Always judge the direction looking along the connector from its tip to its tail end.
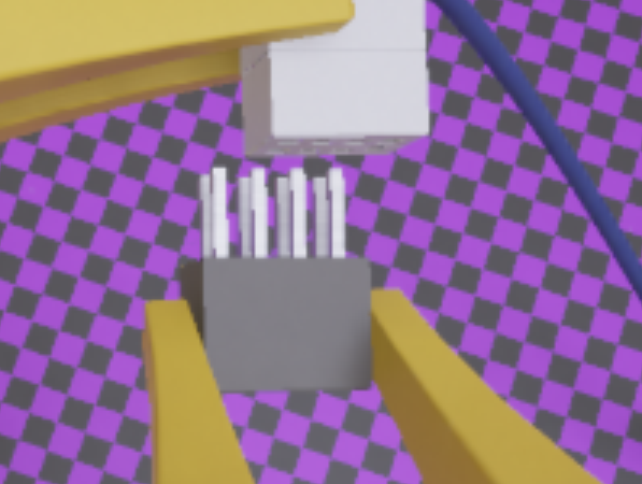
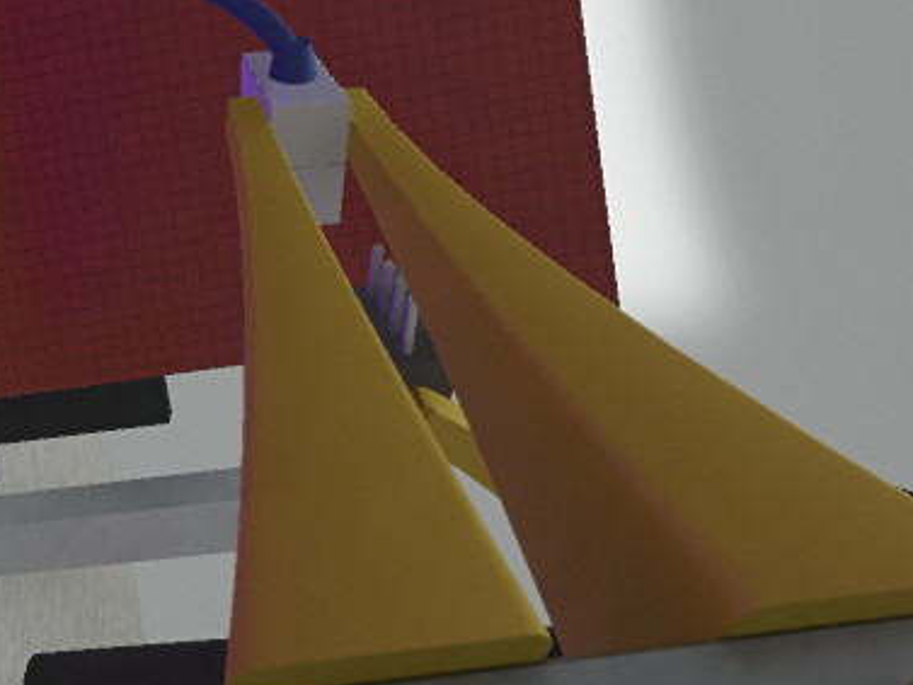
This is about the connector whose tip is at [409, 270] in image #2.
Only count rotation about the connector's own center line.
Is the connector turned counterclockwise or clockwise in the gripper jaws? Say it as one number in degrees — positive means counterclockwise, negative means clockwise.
5.4
